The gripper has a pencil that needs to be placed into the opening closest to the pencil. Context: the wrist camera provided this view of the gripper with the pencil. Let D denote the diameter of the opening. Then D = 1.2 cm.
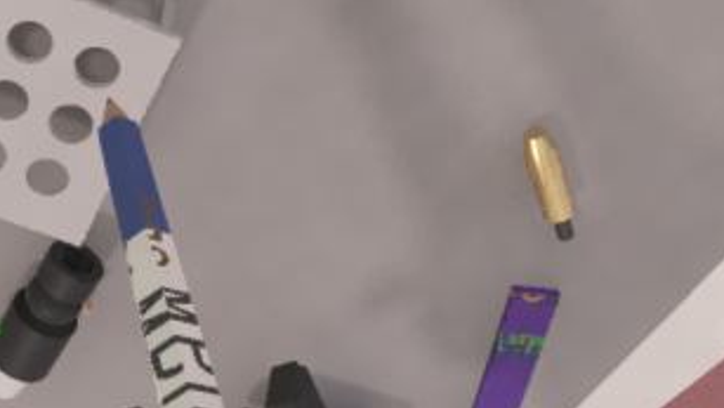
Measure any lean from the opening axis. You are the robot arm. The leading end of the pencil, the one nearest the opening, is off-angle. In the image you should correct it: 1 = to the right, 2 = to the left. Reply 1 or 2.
1

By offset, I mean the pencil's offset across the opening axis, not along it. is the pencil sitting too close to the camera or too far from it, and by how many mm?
too close to the camera, 3 mm

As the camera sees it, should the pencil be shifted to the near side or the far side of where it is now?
the far side

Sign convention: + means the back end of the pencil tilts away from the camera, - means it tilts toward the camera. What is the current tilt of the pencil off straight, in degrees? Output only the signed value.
-4

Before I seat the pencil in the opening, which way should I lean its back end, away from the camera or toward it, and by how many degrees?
Away from the camera, by 4 degrees.

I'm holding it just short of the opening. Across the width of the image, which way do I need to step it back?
To the left.
